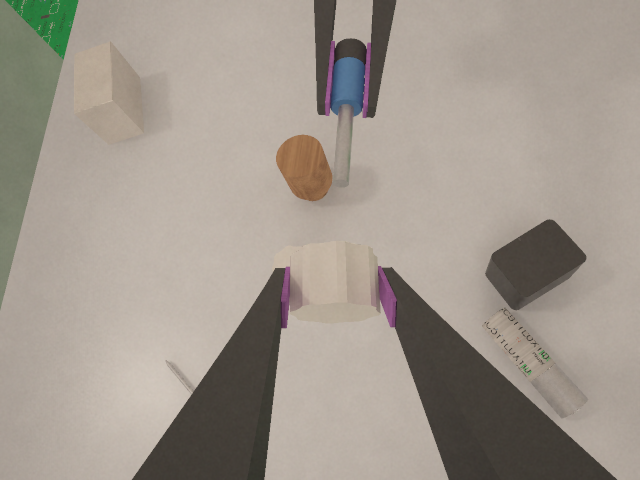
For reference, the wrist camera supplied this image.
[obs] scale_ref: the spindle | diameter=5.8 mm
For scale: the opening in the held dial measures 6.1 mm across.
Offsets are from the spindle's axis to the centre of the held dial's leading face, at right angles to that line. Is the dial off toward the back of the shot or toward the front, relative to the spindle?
Toward the front
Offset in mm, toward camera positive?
4.1 mm
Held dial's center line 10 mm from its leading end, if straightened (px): x=331, y=286
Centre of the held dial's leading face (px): x=333, y=256
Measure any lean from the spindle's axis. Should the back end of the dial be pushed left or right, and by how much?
Left, 5°
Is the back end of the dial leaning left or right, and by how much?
Right, 5°
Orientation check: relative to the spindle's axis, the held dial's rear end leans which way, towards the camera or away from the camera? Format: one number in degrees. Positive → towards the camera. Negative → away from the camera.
1
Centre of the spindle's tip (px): x=340, y=183
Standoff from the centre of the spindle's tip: 28.6 mm
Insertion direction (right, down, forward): [0.08, -0.93, 0.36]
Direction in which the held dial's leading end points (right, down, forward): [-0.01, -0.93, 0.37]
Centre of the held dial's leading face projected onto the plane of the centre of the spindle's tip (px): x=339, y=177
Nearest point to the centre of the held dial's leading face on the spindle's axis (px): x=334, y=260
